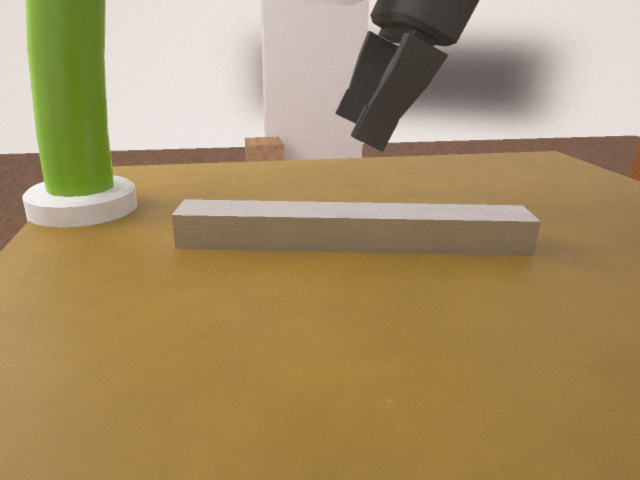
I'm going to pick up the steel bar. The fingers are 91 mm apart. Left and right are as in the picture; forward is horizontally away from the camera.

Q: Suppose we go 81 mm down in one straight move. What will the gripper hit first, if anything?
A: The steel bar
